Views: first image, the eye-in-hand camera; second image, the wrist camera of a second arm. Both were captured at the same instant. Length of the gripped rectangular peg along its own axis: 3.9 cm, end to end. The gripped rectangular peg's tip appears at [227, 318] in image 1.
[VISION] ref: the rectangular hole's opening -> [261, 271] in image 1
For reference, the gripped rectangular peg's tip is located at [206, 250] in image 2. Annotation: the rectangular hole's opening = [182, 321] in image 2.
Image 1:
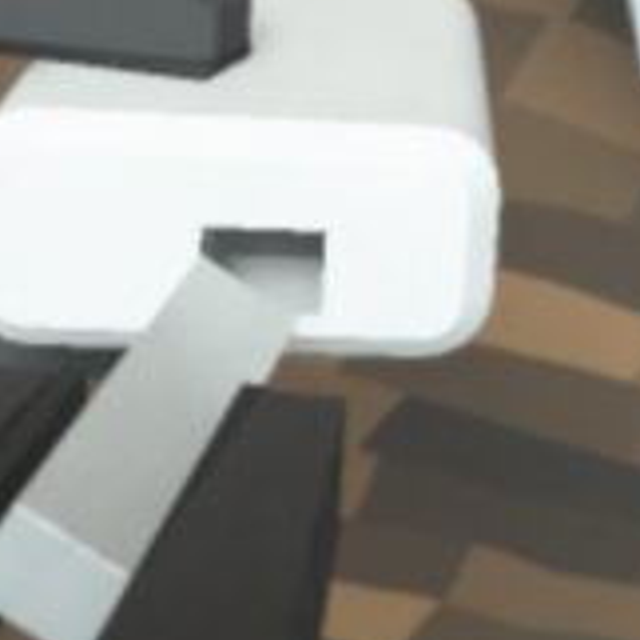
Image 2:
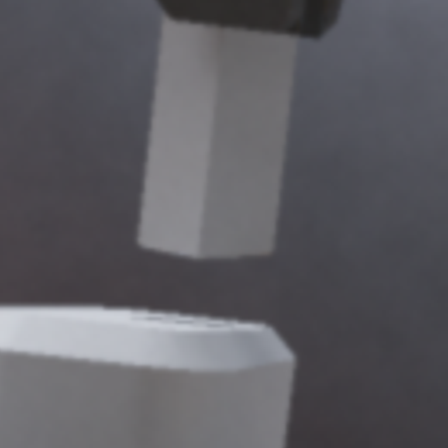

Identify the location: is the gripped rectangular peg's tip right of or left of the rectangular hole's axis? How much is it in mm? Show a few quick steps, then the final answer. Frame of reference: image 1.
Tip at [227, 318], rectangular hole at [261, 271]
Gap along the axis ≈ 5.8 mm
Pushed straight in, it lands at [235, 289]
Its miss has a component of 21.9 px left
Scale that way ≈ 13.2 px/mm
Offset = 21.9 / 13.2 = 1.7 mm
Answer: Left, 1.7 mm
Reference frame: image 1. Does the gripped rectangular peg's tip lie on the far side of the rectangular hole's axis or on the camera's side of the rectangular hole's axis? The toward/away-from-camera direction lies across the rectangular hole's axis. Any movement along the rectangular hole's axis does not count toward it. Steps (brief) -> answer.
Image 1: tip at [227, 318], rectangular hole at [261, 271]
Image 2: tip at [206, 250], rectangular hole at [182, 321]
Let g be the gap along the axis, d the offset away from image 1's camera, and s the offset to the right in image 1
s ≈ -1.7 mm
In image 1 it looks 3.8 mm out along the axis: 0.36 g + 0.93 d + 0.01 s = 3.8
In image 2 it looks 5.7 mm out along the axis: 1.0 g - 0.01 d + 0.03 s = 5.7
Solving: g = 5.8 mm, d = 1.9 mm
Answer: Far side
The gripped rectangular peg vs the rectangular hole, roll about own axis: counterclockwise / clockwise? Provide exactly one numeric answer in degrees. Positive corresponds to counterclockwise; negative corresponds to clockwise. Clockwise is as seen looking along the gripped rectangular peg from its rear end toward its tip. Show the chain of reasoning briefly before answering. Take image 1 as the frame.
Across its tip, its midline runs from [178, 285] to [276, 350]
Matched to the rectangular hole, that would run from [169, 312] to [286, 323]
So it's rolled about 30° clockwise
Answer: -30
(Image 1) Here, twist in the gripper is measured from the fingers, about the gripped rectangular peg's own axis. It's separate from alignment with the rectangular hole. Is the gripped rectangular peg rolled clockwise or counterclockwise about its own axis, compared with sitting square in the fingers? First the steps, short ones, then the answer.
Across its tip, its midline runs from [178, 285] to [276, 350]
Square in the fingers, that would run from [169, 312] to [286, 323]
So it's rolled about 30° clockwise
Answer: Clockwise
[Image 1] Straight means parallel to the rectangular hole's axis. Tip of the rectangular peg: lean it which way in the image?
Left
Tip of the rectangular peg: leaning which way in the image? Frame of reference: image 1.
Right
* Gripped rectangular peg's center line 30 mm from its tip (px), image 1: [103, 512]
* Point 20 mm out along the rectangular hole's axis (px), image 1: [237, 378]
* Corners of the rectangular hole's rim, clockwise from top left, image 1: [200, 225], [327, 230], [322, 316], [196, 312]
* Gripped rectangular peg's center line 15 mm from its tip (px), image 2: [228, 59]
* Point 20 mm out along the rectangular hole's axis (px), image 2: [216, 72]
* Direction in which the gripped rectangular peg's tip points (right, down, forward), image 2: [-0.12, 0.99, 0.04]
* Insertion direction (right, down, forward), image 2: [-0.11, 0.99, -0.11]
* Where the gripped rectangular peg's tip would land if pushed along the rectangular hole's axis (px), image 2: [196, 324]
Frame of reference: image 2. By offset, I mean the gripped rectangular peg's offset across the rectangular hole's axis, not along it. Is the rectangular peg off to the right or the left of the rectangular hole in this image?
The right
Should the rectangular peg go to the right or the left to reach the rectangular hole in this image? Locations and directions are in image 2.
The left
